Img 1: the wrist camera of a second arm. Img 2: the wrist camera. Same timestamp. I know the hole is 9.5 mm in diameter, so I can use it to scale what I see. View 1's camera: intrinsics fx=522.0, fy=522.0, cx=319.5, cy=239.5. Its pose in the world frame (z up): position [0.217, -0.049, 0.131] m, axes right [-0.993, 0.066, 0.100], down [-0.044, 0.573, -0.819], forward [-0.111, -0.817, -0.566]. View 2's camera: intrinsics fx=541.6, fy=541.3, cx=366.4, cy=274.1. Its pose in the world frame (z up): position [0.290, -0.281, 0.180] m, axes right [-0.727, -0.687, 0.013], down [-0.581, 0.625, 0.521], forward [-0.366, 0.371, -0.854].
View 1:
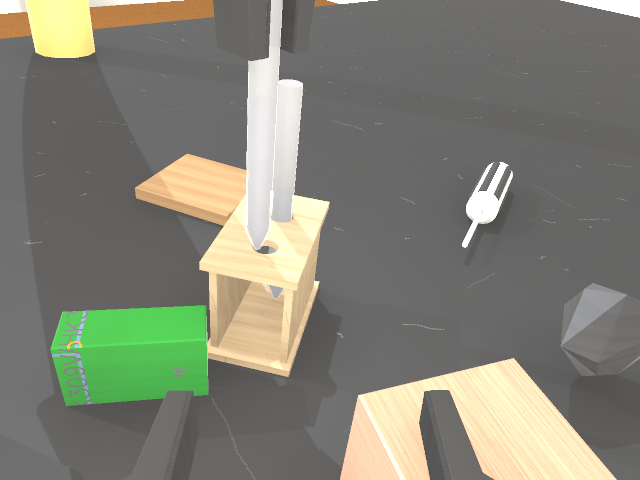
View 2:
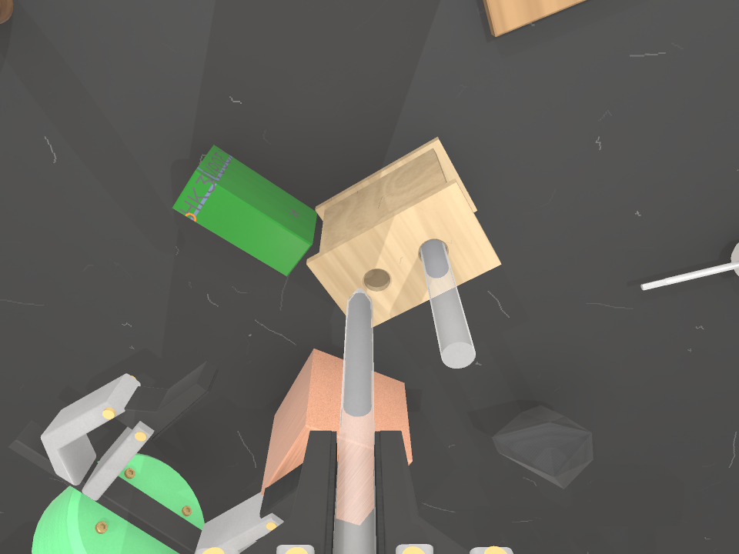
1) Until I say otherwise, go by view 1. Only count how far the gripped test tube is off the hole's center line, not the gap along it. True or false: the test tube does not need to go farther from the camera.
False
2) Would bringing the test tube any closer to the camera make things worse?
Yes
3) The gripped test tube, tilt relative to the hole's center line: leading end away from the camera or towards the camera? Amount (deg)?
away, 1 degree
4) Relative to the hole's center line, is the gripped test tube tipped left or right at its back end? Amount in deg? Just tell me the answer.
0 degrees
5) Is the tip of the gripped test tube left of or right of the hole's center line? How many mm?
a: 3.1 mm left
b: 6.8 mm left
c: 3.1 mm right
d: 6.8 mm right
a
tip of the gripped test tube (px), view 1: x=257, y=248
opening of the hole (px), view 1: x=265, y=245
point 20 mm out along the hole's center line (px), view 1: x=267, y=199
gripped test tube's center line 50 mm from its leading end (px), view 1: x=261, y=118
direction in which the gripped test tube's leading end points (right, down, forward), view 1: [-0.10, 0.81, 0.58]
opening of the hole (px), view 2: x=377, y=281
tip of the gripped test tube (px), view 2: x=360, y=290
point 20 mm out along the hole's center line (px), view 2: x=379, y=313
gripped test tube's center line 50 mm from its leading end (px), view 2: x=357, y=391
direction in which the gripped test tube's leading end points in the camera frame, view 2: [0.00, -0.53, 0.85]
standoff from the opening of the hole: 2.8 mm
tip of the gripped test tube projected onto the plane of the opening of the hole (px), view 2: x=360, y=286
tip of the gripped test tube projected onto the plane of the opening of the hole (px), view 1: x=257, y=254
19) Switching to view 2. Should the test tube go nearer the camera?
Yes
